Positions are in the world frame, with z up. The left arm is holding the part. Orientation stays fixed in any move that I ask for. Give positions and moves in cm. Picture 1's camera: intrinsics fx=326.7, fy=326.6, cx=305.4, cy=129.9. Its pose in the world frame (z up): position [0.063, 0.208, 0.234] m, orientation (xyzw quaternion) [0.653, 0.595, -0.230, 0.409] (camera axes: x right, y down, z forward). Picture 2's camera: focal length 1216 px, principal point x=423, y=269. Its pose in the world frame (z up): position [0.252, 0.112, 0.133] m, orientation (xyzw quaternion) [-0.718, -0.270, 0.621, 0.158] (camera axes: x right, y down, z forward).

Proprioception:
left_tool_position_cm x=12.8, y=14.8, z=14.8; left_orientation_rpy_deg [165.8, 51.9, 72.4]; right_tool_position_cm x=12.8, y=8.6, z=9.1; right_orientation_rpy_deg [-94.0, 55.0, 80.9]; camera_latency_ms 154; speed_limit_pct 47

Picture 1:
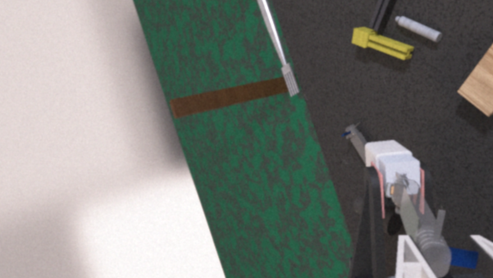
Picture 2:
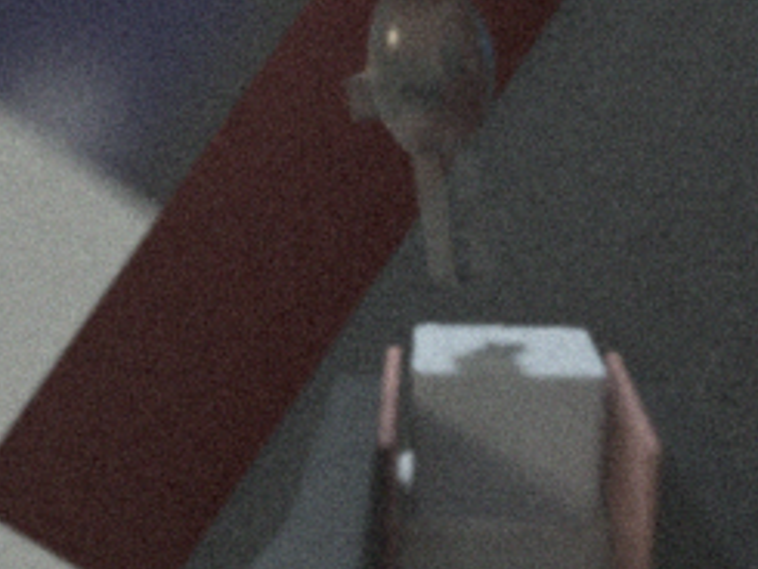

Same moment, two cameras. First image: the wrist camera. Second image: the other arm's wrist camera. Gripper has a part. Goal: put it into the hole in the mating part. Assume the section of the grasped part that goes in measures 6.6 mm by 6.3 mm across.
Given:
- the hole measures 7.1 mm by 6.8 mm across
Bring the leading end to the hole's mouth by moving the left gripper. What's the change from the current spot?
x=0.4, y=-0.3, z=-0.7
